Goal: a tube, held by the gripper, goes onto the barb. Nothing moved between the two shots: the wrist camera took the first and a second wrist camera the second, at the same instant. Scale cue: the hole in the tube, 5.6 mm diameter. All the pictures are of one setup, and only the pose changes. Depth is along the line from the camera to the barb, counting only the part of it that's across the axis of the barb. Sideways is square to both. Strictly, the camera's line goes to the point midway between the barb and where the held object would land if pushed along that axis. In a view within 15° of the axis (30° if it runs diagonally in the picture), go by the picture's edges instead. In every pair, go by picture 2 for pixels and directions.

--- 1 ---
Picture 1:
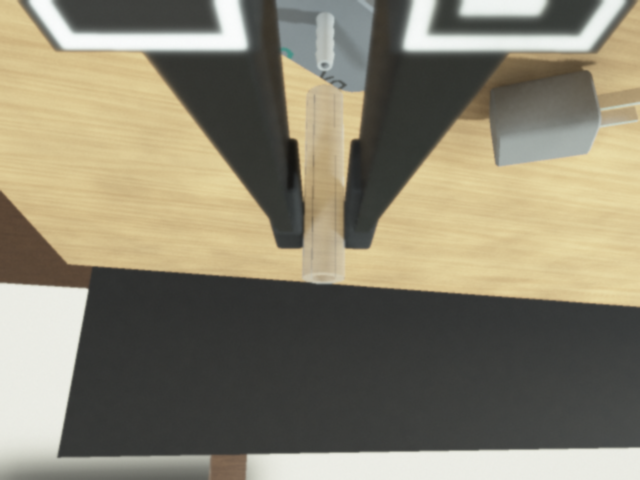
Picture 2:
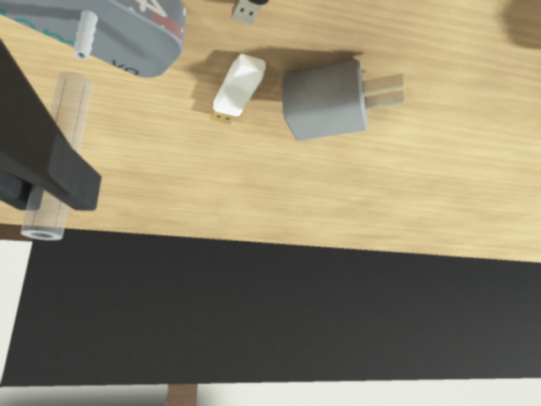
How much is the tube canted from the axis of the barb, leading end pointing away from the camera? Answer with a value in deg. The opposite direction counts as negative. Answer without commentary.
0
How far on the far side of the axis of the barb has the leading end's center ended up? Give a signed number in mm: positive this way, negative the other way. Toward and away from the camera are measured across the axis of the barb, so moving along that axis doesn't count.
0.0

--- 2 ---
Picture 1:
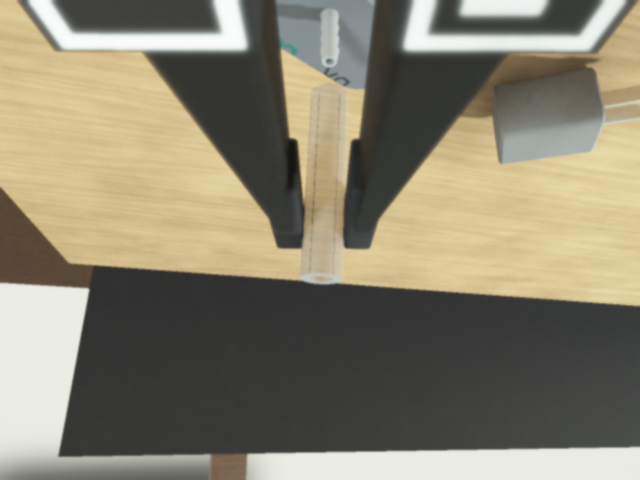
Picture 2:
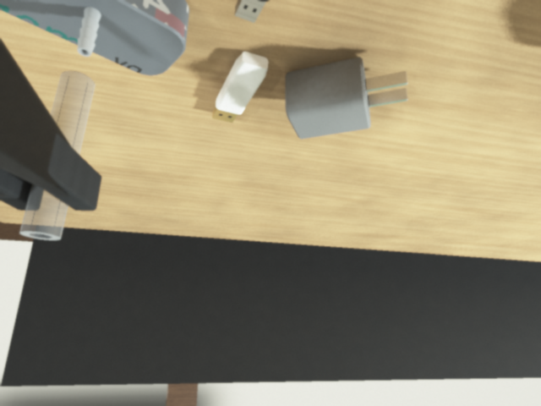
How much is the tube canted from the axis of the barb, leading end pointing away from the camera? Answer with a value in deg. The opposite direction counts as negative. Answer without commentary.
-2
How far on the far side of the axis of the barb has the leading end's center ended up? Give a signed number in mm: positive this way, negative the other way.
0.0

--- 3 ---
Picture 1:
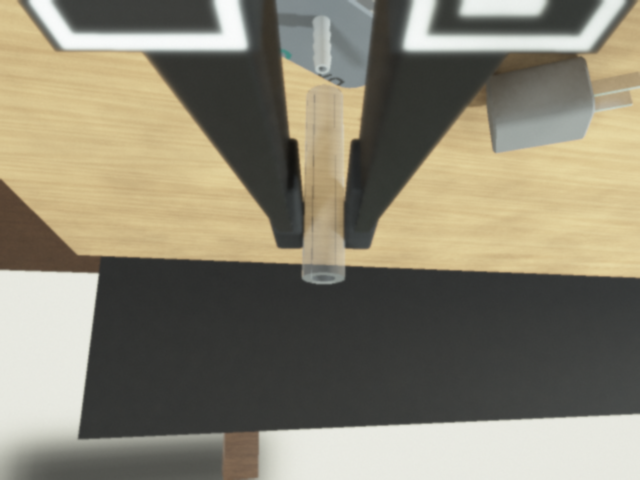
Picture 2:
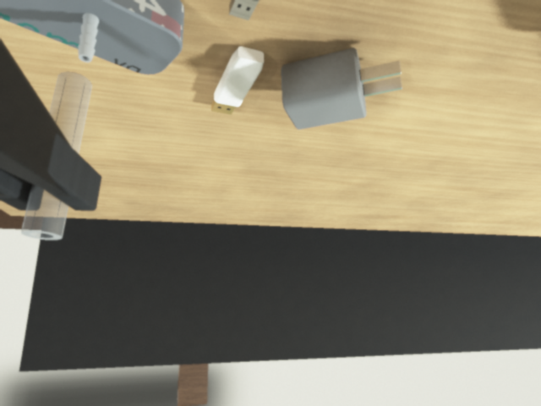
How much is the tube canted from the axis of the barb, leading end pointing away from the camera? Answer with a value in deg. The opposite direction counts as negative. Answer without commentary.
2
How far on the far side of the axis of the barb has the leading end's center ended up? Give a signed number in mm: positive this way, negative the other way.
-3.9
